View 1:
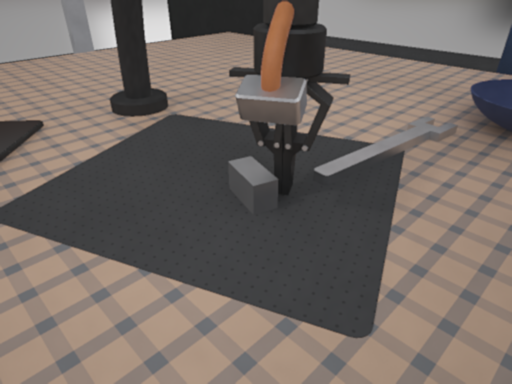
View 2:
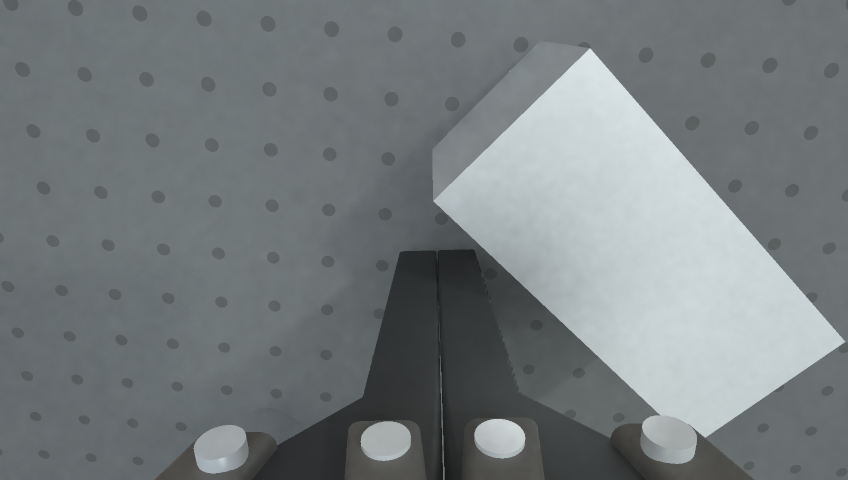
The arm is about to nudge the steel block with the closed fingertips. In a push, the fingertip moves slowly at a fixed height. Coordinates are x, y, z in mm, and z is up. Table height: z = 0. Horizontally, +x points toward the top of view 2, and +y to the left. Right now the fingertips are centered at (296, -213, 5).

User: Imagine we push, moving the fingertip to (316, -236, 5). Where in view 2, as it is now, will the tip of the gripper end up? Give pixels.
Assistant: (573, 200)

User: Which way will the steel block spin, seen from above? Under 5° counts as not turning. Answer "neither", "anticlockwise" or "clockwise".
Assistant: clockwise
